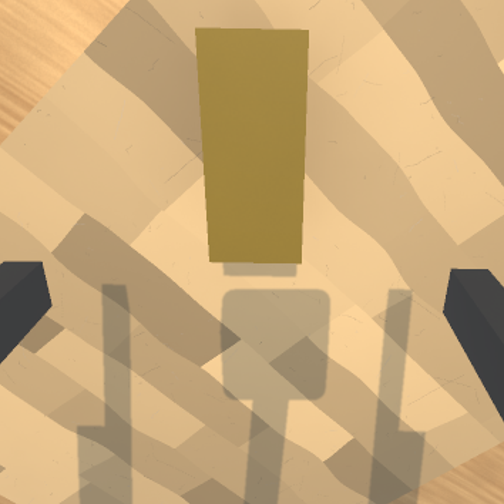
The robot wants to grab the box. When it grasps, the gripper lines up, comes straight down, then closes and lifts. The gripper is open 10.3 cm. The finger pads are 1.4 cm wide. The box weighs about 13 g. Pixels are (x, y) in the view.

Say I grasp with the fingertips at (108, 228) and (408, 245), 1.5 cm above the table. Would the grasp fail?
No.
